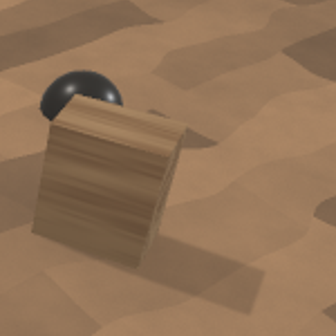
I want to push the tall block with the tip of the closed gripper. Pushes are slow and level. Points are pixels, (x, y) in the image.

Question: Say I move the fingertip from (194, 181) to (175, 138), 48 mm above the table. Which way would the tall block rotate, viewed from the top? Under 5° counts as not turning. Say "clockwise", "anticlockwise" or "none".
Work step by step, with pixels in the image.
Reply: In the image, it goes mostly up.
The center of mass is at (106, 180). Projected to the push's height, it's at (113, 148).
The push's line passes right of the center of mass.
Pushing up, right of the center of mass, turns it counterclockwise.
Answer: anticlockwise
